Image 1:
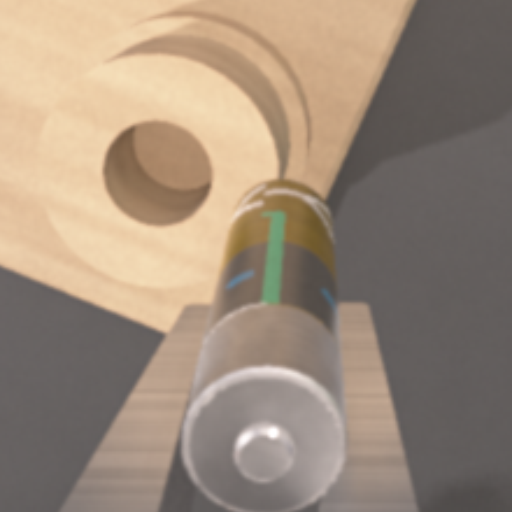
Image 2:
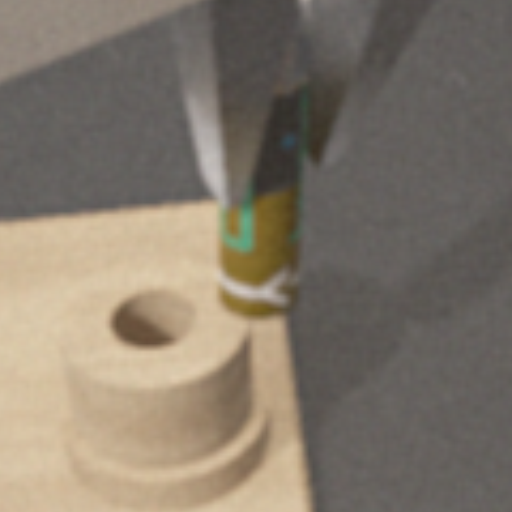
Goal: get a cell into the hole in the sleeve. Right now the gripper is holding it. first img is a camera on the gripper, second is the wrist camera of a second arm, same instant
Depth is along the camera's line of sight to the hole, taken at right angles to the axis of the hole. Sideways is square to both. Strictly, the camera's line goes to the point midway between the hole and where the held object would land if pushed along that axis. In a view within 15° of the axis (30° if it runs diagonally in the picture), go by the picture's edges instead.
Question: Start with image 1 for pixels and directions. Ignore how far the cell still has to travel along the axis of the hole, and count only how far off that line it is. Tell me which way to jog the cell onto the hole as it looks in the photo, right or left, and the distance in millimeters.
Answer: Left, 13.9 millimeters

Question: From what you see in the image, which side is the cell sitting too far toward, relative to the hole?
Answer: The right
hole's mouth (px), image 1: [157, 174]
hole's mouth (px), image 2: [152, 319]
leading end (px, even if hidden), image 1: [281, 226]
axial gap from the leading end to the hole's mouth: 1.6 mm
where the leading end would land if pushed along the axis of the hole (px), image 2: [258, 306]
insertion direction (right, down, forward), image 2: [0.09, 0.64, 0.77]
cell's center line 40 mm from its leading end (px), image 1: [267, 415]
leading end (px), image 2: [258, 296]

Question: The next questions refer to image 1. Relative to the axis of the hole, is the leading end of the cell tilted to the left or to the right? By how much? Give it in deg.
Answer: left, 3.4°
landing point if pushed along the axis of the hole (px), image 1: [283, 221]

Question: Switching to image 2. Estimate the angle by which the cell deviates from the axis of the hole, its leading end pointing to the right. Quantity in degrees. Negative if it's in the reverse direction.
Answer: -3.5

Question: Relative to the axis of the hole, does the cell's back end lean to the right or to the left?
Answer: right
